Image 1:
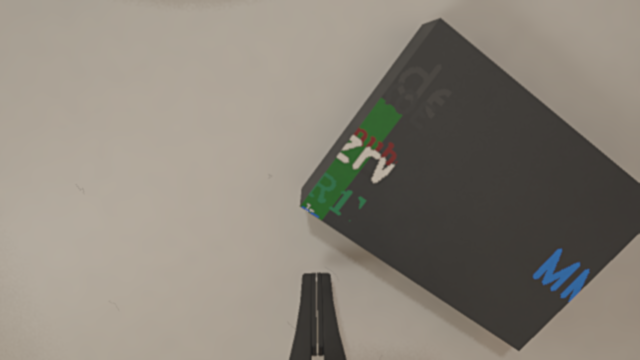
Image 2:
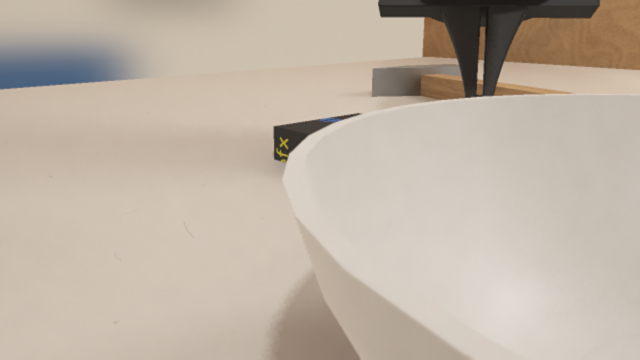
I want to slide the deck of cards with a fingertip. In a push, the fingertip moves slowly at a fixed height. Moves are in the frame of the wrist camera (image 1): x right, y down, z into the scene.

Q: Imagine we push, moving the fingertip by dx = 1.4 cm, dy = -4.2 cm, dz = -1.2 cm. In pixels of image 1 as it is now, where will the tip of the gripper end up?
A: (359, 157)

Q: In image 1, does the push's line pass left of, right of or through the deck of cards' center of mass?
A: Left of it

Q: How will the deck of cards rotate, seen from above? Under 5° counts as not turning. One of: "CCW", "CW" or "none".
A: CW

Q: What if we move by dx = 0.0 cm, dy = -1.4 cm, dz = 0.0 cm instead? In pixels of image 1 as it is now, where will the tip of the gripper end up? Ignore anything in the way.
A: (316, 239)

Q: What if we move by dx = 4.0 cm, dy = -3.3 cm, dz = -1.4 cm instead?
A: (440, 186)

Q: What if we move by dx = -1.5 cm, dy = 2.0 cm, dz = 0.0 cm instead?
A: (275, 332)
